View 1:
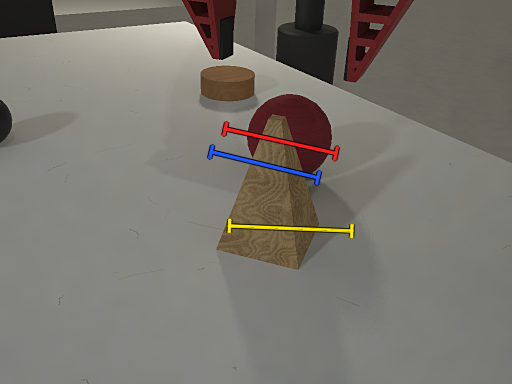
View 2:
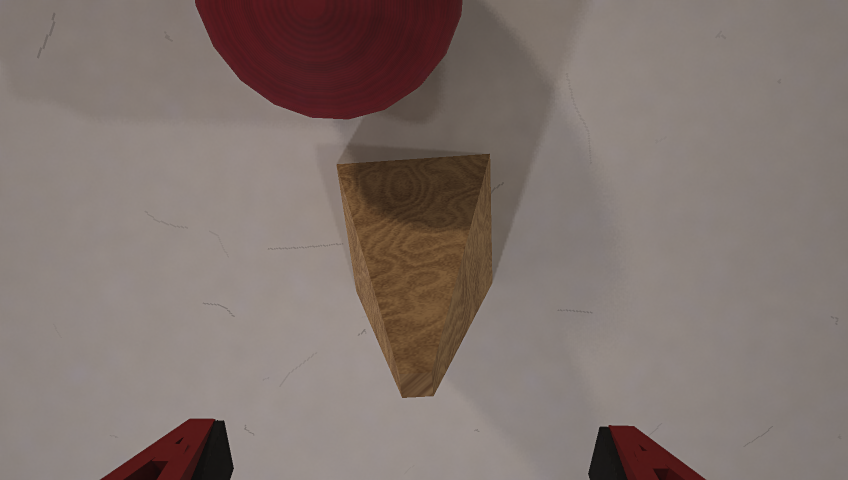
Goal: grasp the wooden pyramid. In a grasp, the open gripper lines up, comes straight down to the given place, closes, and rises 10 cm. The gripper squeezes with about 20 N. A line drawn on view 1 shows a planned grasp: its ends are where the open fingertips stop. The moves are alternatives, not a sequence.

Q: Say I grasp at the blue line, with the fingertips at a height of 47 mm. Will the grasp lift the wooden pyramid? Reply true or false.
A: true

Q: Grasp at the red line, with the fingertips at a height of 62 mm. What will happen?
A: It's held firmly, and lifts cleanly.
